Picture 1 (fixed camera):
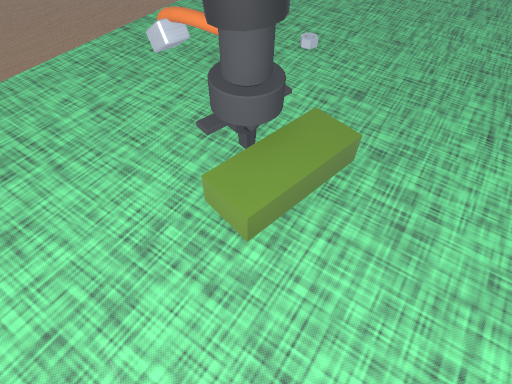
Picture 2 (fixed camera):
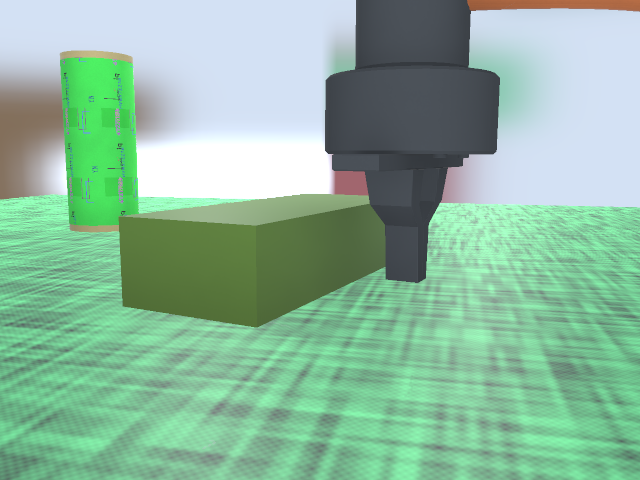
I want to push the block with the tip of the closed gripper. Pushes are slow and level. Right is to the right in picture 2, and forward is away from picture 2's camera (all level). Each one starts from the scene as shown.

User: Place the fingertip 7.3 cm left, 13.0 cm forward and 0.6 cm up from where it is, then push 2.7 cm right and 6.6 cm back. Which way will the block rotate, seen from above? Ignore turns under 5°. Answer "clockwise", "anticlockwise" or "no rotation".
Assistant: clockwise

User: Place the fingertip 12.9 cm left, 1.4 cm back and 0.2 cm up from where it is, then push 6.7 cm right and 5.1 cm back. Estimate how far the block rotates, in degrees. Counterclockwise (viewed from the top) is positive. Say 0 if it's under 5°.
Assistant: 36

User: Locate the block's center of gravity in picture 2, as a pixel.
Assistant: [289, 241]
